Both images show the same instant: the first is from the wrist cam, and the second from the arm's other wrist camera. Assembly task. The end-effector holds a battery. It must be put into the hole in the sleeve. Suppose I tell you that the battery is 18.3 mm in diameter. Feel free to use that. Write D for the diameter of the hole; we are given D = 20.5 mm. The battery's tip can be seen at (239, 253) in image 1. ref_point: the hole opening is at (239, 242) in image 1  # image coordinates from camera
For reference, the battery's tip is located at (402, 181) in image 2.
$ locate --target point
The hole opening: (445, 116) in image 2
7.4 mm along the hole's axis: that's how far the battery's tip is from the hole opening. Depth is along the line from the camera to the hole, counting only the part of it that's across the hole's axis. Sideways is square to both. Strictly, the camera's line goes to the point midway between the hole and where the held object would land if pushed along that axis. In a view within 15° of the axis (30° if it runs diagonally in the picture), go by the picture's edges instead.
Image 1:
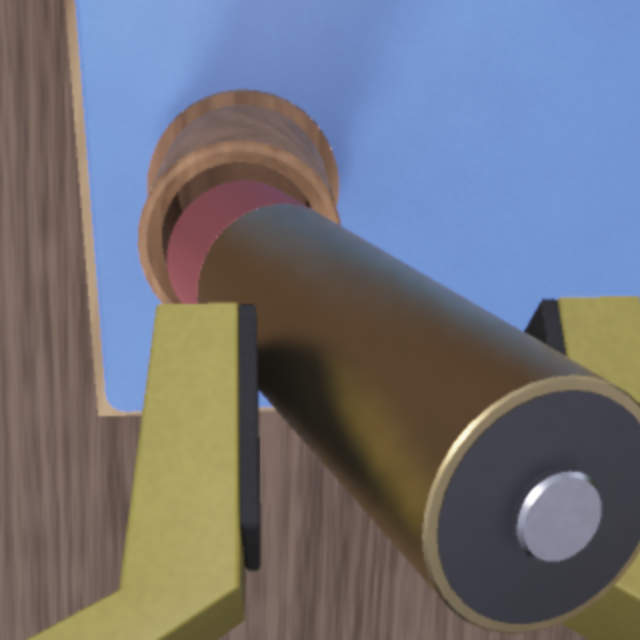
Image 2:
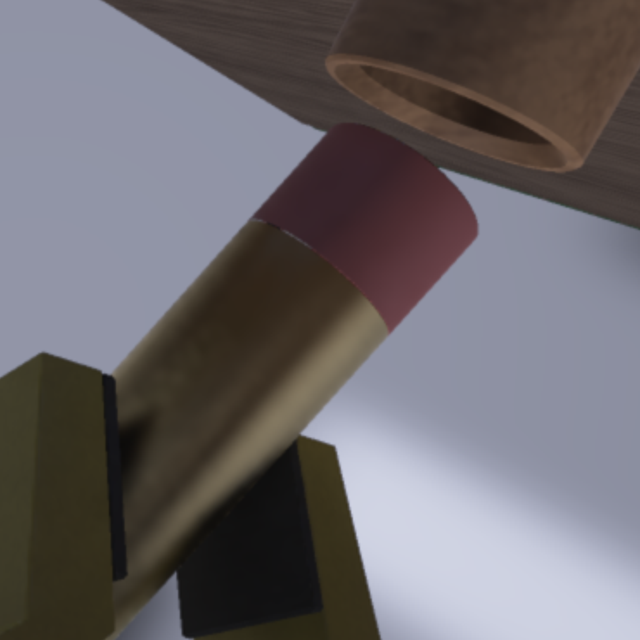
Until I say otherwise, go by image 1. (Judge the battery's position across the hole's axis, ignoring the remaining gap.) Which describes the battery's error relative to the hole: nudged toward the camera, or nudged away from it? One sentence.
It's nudged toward the camera.

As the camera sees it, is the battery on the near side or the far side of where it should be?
the near side
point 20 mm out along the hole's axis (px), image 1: (237, 291)
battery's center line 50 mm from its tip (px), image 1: (438, 417)
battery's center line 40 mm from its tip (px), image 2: (142, 470)
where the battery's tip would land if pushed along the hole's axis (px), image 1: (240, 237)
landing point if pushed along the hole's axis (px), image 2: (439, 115)

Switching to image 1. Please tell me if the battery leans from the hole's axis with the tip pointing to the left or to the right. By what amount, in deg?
left, 19°

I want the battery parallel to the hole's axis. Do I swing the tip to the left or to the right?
right

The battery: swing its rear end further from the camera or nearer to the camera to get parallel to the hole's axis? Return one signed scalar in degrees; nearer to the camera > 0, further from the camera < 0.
-2

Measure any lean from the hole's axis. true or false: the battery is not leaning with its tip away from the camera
false

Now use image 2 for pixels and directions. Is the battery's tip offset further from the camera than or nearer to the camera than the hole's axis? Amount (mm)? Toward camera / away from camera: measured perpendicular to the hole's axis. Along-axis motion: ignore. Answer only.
further, 0.5 mm
